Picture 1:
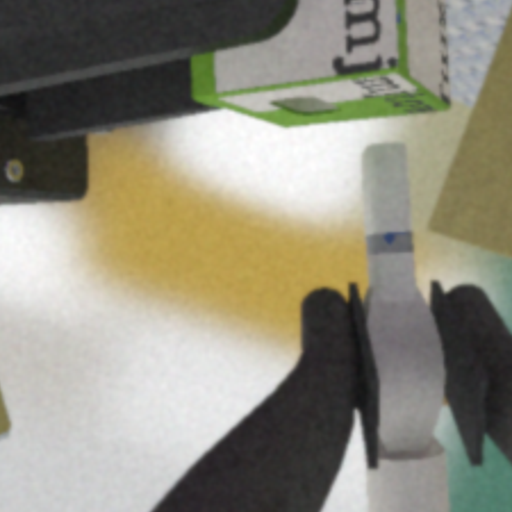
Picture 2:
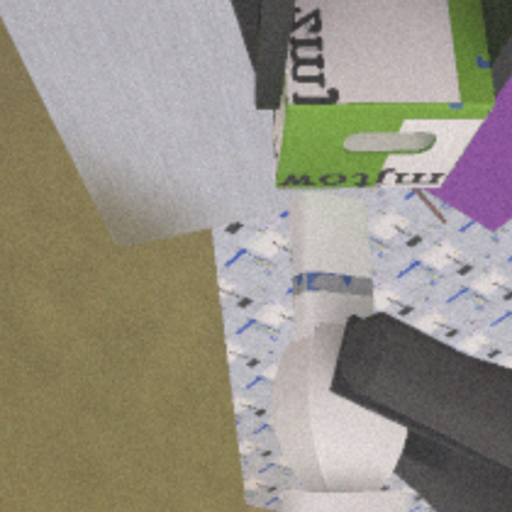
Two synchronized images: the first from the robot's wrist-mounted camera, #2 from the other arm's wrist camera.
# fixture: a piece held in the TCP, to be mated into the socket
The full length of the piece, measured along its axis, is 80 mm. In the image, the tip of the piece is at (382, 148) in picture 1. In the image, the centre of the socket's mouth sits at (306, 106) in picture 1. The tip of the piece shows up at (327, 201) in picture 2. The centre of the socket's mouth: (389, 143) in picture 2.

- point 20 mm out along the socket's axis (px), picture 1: (312, 234)
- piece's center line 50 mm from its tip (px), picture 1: (403, 459)
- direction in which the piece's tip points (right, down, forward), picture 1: [-0.06, -1.00, 0.05]
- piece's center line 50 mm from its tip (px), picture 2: (345, 509)
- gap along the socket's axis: 6 mm
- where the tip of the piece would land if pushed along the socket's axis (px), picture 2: (325, 167)
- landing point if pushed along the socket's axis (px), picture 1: (380, 109)
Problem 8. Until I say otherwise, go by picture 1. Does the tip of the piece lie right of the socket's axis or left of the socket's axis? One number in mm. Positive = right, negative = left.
+12
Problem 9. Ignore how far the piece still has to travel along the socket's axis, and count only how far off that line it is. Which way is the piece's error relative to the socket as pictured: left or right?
Right
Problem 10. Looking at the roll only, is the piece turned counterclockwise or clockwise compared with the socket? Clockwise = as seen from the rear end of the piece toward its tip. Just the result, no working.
clockwise
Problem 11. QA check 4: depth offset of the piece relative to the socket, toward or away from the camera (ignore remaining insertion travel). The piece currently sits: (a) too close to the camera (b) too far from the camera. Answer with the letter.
b
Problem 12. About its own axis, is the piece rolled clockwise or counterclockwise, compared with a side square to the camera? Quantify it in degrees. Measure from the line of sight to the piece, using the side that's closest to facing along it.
clockwise, 7°
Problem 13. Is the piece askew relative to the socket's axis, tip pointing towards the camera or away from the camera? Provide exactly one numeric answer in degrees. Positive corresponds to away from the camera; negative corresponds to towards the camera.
0
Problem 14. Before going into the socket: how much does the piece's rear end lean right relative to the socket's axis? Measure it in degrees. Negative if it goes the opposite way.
+1
